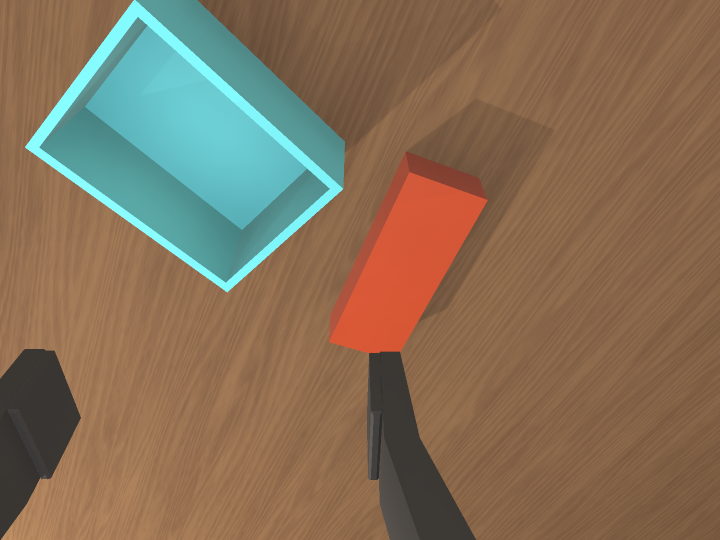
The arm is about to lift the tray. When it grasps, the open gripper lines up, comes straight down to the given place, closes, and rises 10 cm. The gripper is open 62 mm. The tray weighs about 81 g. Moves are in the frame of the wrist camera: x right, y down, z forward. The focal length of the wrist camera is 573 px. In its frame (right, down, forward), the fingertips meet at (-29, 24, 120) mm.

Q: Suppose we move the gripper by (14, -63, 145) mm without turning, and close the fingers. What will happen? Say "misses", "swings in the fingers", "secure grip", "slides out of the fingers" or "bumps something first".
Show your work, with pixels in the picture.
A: Open fingertips: (260, 184) and (394, 185)
Their height above the table: 29 mm
Way in: clear.
The fingers overlap it by 22 mm from their tips.
Width at the pads: 22 mm
Once gripped, the pads press on it head-on.
Weight: about 81 g
Center of mass: (204, 139), 55 mm horizontally from the middle of where it's gripped
The pads can hold that.
Answer: secure grip

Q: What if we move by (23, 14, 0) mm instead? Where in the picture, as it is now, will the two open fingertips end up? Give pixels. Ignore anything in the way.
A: (178, 451) and (475, 452)

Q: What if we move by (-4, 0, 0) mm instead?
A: (52, 384) and (351, 386)

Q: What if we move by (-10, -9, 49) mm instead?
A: (121, 319) and (332, 320)

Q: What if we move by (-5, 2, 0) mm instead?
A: (44, 396) and (343, 398)

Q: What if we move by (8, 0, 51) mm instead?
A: (181, 350) and (390, 351)

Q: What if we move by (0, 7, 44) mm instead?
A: (147, 378) and (365, 379)

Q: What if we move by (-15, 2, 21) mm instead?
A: (49, 377) and (303, 379)

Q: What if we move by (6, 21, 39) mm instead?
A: (161, 431) and (385, 432)
